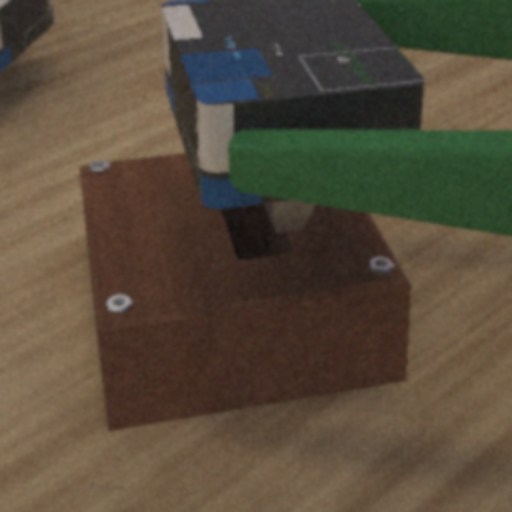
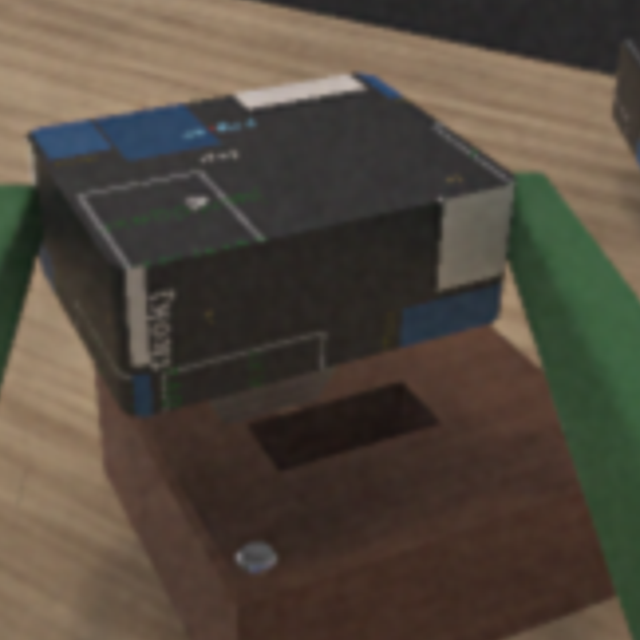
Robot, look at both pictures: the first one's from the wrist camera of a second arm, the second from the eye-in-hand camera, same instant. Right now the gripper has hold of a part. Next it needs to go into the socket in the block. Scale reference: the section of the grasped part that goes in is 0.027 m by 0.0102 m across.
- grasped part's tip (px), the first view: (281, 213)
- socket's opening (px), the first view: (253, 222)
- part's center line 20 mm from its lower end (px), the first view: (281, 136)
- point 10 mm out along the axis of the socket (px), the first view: (252, 187)
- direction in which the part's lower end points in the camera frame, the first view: [0.01, 0.90, 0.44]
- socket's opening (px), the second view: (343, 423)
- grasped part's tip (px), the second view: (263, 402)
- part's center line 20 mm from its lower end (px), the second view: (263, 295)
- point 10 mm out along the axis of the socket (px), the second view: (345, 375)
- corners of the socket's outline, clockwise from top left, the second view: (245, 424), (402, 380), (442, 423), (278, 472)
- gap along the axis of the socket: 12 mm
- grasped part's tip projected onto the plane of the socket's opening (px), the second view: (264, 461)
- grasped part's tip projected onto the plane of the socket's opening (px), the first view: (282, 256)
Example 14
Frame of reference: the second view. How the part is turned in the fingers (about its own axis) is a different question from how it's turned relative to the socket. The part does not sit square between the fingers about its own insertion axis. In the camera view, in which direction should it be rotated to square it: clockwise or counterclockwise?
Clockwise
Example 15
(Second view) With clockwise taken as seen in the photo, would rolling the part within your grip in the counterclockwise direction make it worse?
Yes
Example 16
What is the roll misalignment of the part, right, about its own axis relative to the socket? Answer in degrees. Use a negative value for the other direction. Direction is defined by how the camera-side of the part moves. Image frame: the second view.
0.4
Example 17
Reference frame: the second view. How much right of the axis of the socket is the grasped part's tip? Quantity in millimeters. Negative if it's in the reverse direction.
-13
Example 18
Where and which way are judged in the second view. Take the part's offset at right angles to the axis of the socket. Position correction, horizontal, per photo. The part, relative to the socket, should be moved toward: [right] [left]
Right
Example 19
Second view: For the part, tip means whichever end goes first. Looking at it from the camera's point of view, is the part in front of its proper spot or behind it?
front
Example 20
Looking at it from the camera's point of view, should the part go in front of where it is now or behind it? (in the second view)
behind
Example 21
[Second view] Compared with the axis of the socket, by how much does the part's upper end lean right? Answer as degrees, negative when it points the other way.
0.7
